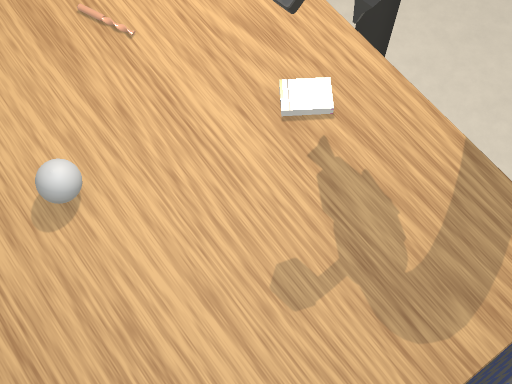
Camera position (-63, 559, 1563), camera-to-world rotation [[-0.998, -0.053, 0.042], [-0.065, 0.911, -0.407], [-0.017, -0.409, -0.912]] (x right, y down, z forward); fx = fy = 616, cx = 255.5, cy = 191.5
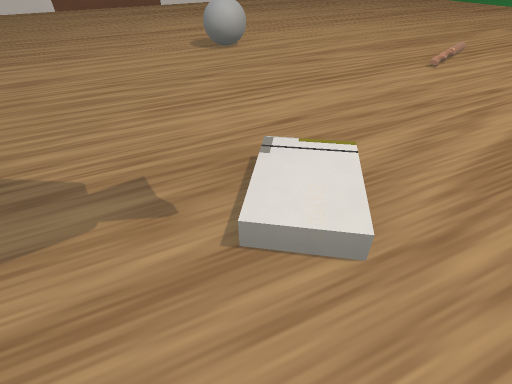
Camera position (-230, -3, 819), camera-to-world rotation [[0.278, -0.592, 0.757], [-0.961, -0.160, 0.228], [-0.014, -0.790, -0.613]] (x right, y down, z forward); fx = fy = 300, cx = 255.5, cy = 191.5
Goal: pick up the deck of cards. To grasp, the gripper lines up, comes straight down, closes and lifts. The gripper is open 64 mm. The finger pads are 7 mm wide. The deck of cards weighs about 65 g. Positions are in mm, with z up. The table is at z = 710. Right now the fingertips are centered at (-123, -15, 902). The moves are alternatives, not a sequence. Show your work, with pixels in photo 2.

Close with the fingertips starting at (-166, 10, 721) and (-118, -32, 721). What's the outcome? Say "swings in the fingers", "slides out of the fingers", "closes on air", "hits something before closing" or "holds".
Open fingertips: (274, 294) and (387, 226)
Their height above the table: 11 mm
Way in: clear.
The fingers overlap it by 6 mm from their tips.
They meet a corner or a slope.
That's too steep for friction to hold.
Answer: slides out of the fingers

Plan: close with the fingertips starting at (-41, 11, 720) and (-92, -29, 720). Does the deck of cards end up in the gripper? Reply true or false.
Open fingertips: (315, 140) and (377, 193)
Their height above the table: 10 mm
Way in: clear.
The fingers overlap it by 6 mm from their tips.
They meet a corner or a slope.
That's too steep for friction to hold.
Answer: false
